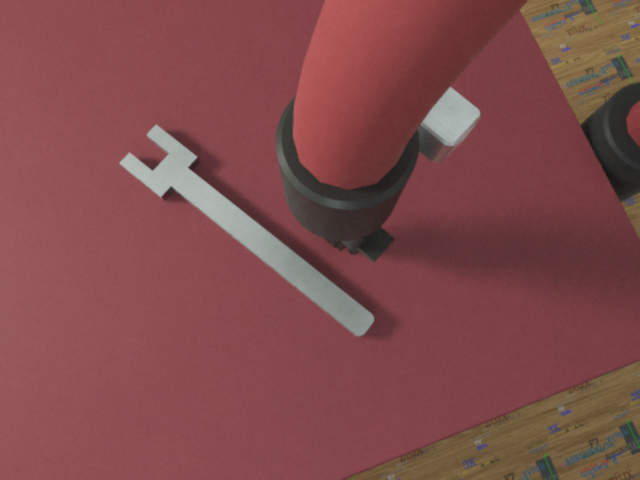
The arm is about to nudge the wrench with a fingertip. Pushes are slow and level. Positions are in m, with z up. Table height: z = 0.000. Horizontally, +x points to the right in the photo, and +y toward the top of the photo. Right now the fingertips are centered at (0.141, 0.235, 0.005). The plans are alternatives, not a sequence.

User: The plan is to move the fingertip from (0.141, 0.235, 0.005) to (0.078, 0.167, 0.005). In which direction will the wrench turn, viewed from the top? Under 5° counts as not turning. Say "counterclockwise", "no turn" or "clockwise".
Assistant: clockwise

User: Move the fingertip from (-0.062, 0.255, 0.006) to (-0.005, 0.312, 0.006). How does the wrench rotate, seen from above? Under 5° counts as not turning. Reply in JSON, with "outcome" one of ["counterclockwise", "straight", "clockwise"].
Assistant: {"outcome": "clockwise"}

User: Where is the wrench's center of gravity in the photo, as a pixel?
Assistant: (239, 225)

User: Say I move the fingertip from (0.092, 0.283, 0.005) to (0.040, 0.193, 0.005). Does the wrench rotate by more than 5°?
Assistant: Yes.

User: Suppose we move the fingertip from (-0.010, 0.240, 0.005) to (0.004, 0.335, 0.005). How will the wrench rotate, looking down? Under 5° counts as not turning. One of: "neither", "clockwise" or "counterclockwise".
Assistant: clockwise

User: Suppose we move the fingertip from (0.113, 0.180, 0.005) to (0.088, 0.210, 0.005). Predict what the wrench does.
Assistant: It slides along with almost no turn.

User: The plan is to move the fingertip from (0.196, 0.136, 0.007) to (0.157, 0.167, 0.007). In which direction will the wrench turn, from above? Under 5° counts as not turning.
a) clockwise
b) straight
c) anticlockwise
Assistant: b

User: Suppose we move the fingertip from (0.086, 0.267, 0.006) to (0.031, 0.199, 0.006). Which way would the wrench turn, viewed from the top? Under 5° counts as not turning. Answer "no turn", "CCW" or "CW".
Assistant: CW

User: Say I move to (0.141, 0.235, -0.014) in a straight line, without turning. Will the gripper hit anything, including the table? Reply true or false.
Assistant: true

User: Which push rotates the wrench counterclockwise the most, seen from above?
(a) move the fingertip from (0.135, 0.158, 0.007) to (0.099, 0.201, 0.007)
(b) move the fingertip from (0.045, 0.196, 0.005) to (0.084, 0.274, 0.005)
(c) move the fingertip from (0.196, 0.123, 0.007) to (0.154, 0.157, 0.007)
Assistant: (b)

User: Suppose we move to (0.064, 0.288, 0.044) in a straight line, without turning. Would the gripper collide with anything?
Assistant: No

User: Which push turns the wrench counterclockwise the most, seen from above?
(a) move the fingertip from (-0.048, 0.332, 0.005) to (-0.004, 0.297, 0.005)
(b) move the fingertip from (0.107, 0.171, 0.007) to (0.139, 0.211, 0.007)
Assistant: (b)
